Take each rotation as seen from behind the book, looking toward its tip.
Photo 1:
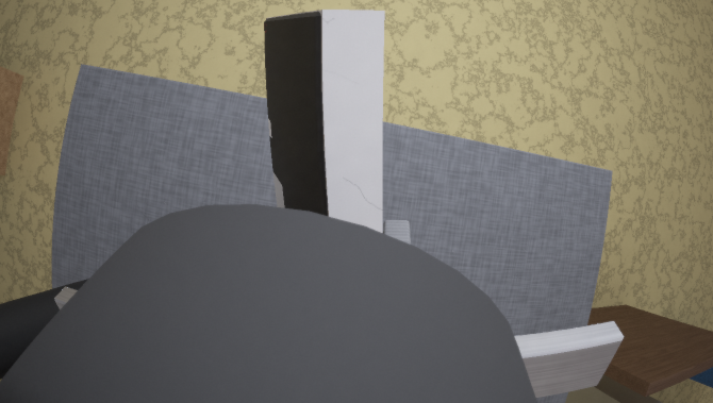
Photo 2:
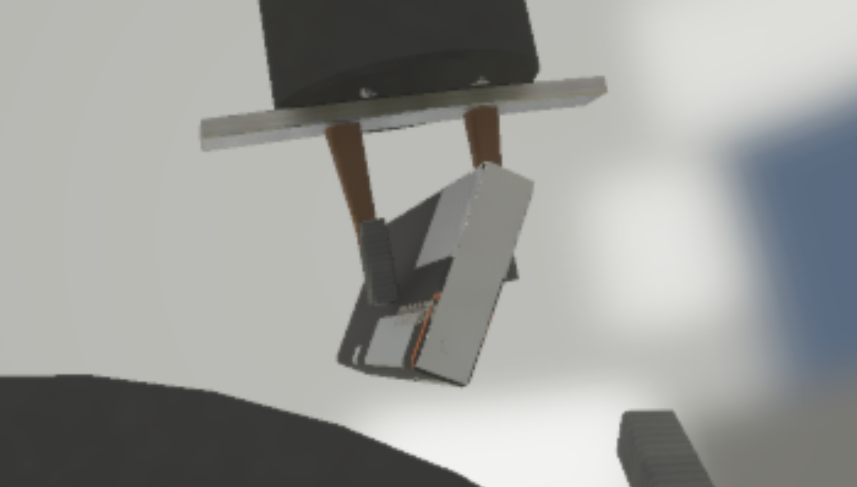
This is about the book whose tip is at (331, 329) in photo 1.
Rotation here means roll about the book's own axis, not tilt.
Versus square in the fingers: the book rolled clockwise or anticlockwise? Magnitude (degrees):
31° anticlockwise

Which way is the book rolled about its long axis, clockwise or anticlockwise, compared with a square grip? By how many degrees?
31° anticlockwise
